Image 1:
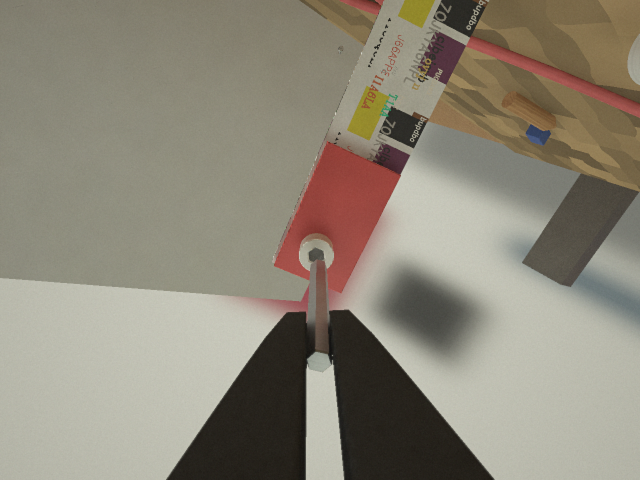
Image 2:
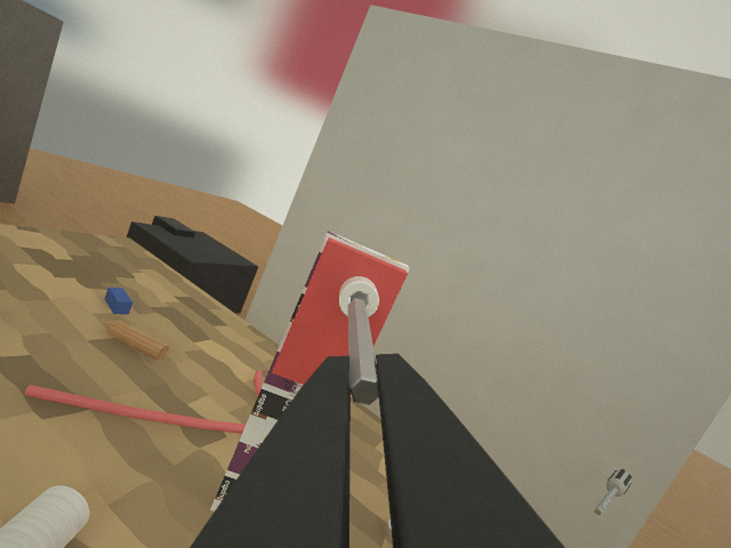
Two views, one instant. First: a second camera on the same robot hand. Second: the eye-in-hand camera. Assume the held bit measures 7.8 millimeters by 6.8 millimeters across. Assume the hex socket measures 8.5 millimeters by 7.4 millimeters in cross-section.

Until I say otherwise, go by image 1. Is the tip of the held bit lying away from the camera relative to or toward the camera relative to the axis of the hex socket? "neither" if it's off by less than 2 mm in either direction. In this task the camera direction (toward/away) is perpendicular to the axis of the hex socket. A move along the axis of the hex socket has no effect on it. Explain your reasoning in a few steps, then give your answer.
Image 1: tip at (318, 266), hex socket at (316, 256)
Image 2: tip at (357, 306), hex socket at (359, 301)
Let g be the gap along the axis, d the offset away from image 1's camera, and s the offset to the right in image 1
s ≈ 1.1 mm
In image 1 it looks 4.8 mm out along the axis: 0.35 g + 0.94 d - 0.01 s = 4.8
In image 2 it looks 2.2 mm out along the axis: 0.28 g - 0.95 d - 0.11 s = 2.2
Solving: g = 11.3 mm, d = 0.9 mm
So: neither

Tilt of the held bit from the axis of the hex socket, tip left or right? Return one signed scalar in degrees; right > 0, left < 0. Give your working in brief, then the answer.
Tip at (318, 266)
50 mm back along its center line: (318, 324)
If it were straight, that would be at (318, 324)
The difference has a component of 0.0 px right
At about 3.08 px/mm, that's 0.0 / 3.08 = 0.0 mm
Its back end leans asin(0.0 / 50) = 0° that way
So: 0

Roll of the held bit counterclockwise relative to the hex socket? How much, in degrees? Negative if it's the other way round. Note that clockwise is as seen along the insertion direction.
9
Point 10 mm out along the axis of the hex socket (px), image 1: (316, 263)
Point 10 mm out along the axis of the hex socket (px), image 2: (359, 307)
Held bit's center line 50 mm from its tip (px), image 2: (362, 358)
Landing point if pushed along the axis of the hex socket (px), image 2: (356, 299)
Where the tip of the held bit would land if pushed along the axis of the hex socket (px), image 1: (318, 257)
